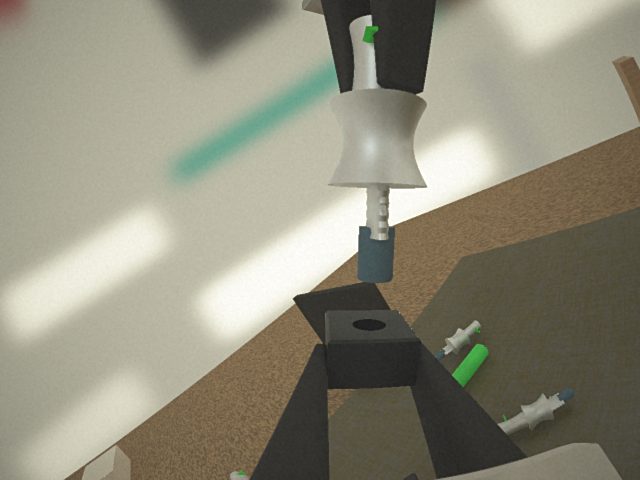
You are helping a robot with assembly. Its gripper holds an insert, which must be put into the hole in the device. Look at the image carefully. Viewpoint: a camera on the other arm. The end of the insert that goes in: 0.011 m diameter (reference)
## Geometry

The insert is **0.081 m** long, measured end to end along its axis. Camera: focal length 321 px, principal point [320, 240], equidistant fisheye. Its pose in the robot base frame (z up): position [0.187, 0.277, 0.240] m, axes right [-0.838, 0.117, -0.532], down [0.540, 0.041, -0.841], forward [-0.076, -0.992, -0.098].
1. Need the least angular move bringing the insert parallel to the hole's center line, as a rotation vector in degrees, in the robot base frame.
[1, 0, 1]
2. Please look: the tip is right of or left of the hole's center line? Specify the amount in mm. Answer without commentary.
1.1 mm right
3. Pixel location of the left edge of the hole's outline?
[352, 323]
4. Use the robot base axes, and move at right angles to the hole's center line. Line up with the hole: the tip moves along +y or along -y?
-y
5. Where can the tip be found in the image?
[374, 278]
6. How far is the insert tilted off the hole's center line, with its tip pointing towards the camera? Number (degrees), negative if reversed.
-1
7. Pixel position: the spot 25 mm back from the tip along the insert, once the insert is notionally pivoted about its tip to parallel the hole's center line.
[376, 196]
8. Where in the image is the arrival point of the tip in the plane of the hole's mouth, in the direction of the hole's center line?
[372, 334]
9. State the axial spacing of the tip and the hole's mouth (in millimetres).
18.3
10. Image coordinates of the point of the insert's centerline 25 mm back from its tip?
[377, 196]
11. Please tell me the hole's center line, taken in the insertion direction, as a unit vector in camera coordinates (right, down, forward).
[-0.01, 1.00, 0.09]
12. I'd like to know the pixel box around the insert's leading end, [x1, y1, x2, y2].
[357, 275, 391, 283]
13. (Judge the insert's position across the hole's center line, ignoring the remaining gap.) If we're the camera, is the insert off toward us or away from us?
toward us
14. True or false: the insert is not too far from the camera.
True
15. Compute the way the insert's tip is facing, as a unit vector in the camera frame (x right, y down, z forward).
[-0.02, 0.99, 0.11]
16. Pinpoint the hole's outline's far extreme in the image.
[369, 319]
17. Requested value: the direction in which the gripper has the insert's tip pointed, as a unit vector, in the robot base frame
[0.54, -0.07, -0.84]
